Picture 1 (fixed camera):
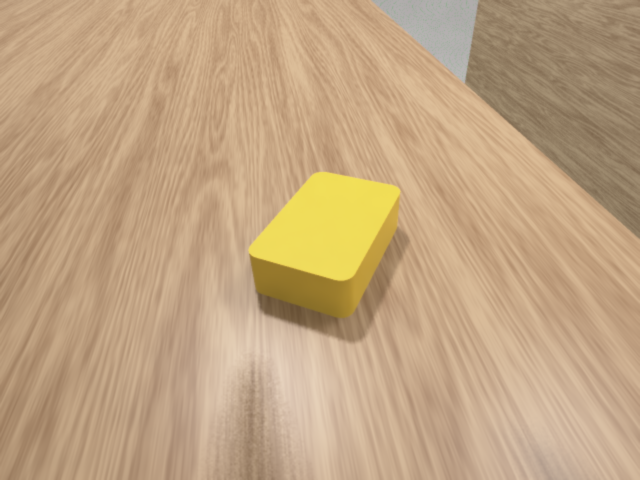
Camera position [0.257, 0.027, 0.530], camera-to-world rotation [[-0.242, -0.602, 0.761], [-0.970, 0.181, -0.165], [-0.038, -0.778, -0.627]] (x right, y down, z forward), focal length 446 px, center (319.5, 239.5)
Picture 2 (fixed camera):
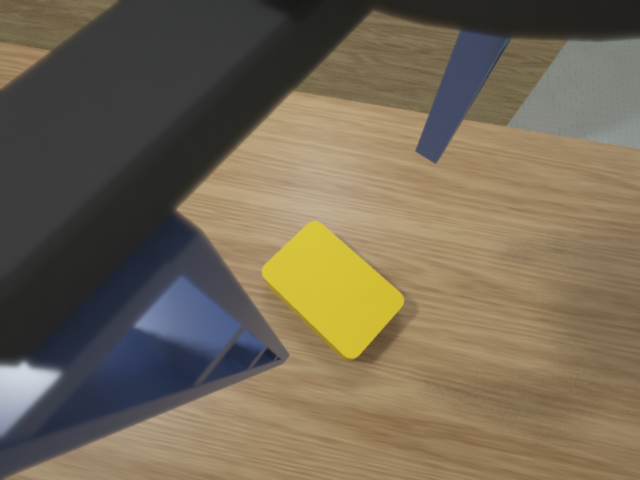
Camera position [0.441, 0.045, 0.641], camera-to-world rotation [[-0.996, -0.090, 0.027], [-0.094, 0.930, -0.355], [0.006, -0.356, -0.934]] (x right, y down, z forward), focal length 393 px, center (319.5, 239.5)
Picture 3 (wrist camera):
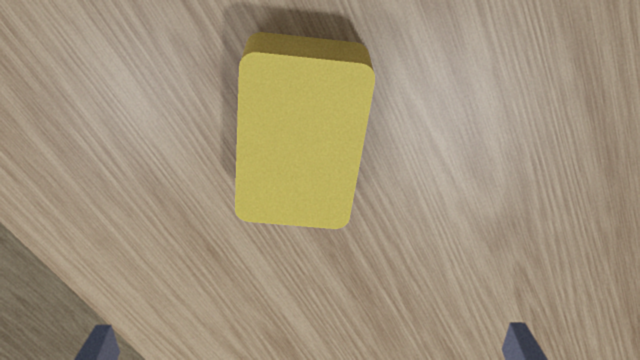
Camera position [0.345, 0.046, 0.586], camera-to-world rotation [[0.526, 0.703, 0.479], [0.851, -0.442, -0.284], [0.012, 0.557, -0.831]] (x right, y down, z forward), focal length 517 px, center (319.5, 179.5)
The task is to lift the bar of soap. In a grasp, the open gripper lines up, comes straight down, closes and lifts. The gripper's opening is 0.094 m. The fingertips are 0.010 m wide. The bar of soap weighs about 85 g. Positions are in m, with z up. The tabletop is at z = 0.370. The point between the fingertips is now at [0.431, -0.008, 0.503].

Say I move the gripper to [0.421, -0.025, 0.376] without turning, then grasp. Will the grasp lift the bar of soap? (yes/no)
yes
